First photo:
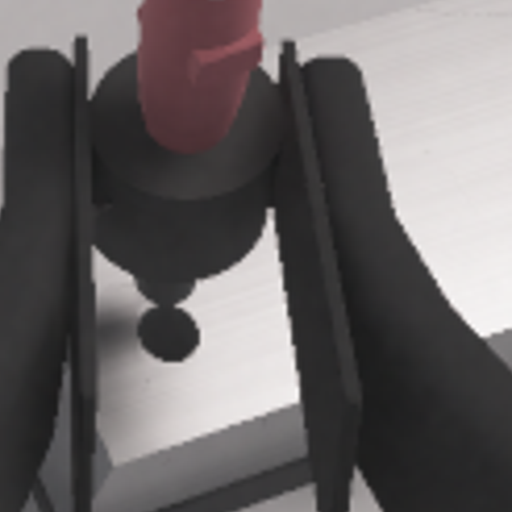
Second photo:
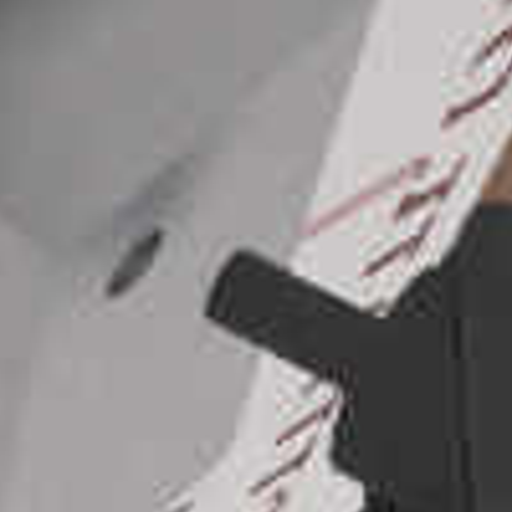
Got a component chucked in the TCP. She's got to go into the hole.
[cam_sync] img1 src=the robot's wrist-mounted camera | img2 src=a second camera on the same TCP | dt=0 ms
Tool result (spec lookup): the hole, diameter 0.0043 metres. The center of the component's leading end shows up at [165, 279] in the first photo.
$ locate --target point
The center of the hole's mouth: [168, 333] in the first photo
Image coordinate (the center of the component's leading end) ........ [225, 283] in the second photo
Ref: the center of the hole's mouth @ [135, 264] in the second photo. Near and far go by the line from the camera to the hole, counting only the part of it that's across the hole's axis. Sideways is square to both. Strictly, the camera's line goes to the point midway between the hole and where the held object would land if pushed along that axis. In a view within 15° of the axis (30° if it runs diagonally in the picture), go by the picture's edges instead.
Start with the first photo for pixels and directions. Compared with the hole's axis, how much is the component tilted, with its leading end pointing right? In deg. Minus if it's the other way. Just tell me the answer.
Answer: 10
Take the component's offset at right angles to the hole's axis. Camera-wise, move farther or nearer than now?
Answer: Nearer
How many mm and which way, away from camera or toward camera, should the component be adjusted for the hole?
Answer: 1 mm toward the camera.
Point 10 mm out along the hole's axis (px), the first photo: [207, 266]
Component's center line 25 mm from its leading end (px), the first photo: [194, 62]
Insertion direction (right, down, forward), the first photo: [-0.20, 0.50, 0.85]
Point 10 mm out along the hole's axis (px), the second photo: [287, 385]
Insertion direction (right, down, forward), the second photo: [-0.77, -0.61, 0.21]
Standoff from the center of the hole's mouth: 4 mm
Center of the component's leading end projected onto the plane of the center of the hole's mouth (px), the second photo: [164, 235]
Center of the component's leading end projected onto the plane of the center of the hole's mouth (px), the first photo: [150, 306]
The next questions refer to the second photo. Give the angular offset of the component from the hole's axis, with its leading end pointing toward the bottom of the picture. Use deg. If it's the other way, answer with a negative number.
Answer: 10
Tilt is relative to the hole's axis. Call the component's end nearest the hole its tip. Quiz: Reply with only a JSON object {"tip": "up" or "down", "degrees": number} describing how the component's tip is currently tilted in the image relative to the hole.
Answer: {"tip": "down", "degrees": 10}
